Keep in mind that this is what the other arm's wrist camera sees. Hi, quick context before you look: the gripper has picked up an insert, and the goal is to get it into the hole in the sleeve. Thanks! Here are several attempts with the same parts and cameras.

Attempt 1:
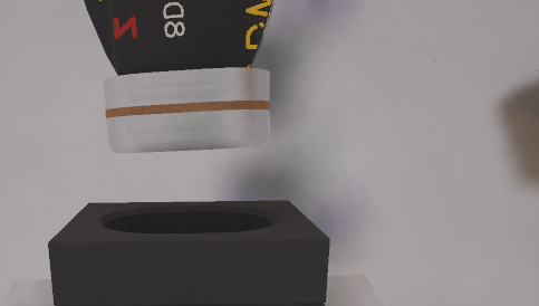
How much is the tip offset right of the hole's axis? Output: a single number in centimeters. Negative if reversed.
0.02

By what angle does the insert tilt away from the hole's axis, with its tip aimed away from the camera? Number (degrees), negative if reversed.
-3
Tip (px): [189, 149]
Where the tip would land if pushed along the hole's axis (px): [190, 214]
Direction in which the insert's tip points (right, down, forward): [0.05, 0.97, 0.25]

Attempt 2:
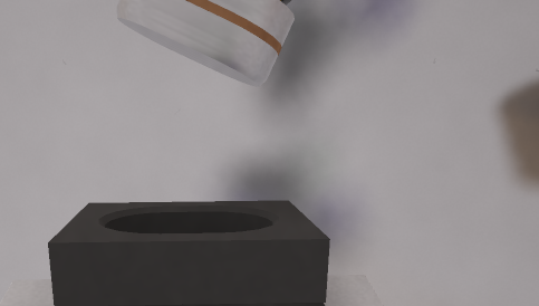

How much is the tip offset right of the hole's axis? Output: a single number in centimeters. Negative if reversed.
0.04

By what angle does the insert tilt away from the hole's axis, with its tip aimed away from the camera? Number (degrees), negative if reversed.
0
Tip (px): [189, 53]
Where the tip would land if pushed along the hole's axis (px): [191, 210]
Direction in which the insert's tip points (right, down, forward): [-0.41, 0.87, 0.26]

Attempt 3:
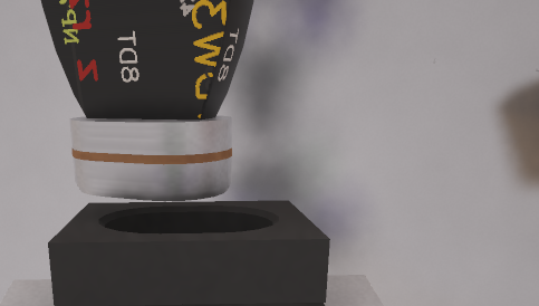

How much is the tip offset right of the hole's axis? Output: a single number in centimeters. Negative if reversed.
-0.62

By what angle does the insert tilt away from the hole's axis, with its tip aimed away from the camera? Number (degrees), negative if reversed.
2
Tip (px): [152, 188]
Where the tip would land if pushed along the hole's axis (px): [153, 216]
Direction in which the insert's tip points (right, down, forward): [0.01, 0.94, 0.33]
